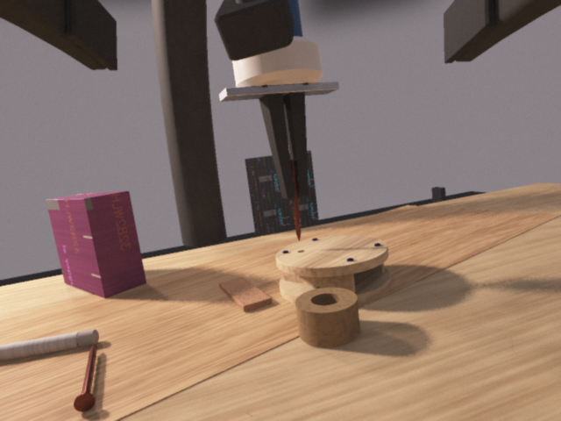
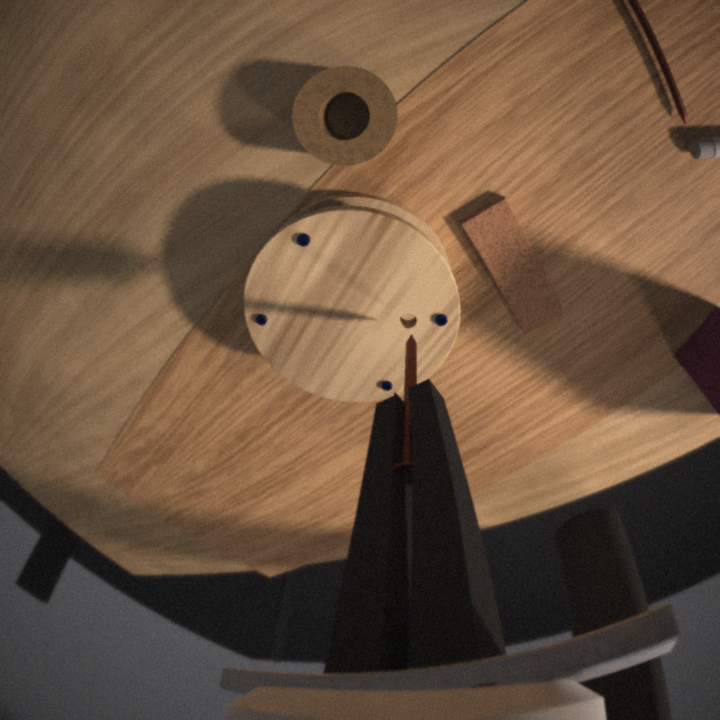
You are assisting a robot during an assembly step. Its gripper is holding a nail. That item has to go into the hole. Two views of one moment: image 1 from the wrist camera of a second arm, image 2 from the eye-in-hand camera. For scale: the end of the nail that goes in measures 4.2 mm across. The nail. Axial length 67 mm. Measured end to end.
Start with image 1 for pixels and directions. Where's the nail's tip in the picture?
[299, 241]

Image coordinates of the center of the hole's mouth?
[301, 251]

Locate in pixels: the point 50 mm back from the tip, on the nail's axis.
[293, 180]

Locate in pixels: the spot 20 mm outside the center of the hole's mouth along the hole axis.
[298, 227]

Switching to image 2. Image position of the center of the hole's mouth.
[408, 320]

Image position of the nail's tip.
[411, 335]

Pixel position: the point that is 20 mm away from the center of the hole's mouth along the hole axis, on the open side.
[409, 348]

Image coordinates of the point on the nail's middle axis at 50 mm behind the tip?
[409, 429]

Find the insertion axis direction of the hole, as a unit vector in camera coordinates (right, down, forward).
[0.08, -0.57, 0.82]

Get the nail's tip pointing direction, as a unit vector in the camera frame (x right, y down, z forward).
[0.11, -0.59, 0.80]

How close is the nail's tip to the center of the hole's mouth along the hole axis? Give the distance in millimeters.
8.2 mm

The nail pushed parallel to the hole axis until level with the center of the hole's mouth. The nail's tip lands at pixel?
[410, 324]

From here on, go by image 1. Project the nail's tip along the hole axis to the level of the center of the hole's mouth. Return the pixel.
[300, 250]

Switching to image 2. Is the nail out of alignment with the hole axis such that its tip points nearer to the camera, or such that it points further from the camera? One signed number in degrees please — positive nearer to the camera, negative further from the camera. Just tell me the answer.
1

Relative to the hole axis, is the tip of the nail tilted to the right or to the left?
right

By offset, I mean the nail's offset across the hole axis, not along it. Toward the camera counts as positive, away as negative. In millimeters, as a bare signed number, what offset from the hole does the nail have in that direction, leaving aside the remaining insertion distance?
-1.7

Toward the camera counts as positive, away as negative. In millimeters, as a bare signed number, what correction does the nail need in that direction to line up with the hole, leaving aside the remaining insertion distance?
1.7

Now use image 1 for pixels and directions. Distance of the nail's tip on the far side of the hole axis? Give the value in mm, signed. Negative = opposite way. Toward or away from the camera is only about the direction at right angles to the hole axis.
1.8

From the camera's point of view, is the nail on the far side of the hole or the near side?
The far side

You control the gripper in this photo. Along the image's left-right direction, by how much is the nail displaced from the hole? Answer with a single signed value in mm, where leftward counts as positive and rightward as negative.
+0.9 mm

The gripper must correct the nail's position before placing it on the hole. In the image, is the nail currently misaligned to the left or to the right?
To the left
